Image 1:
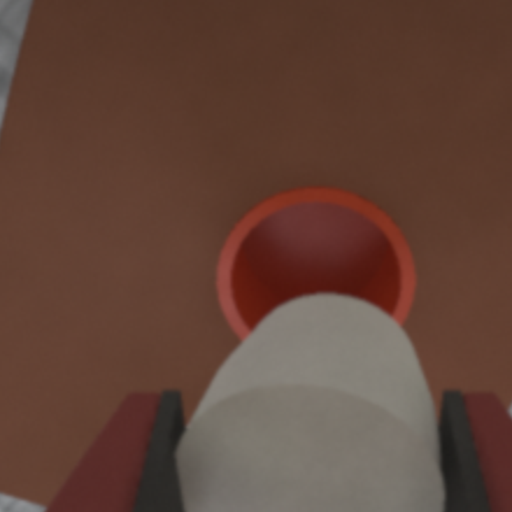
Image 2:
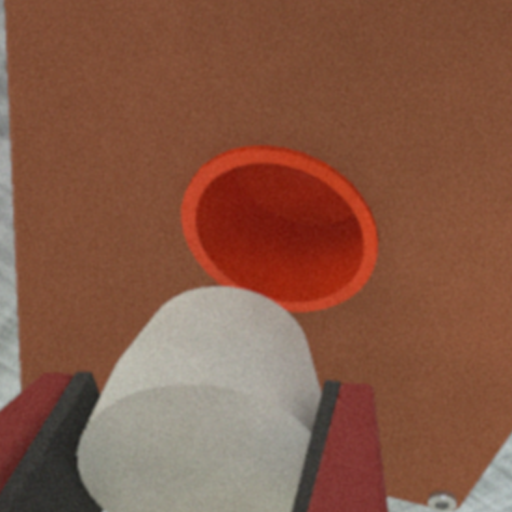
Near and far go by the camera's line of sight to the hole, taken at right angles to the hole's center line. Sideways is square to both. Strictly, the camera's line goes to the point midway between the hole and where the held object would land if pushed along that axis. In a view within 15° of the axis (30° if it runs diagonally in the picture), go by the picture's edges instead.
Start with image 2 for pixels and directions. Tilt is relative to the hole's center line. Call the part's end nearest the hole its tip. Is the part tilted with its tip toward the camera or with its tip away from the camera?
It's tilted 8° with its tip away from the camera.

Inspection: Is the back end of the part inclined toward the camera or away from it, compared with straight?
The back end is inclined 8° toward the camera.

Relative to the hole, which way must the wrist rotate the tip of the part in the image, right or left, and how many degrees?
Right, 5 degrees

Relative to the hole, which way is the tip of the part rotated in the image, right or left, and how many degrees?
Left, 5 degrees

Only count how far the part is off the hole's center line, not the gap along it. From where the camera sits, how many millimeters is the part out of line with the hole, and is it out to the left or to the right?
1.9 mm, to the left
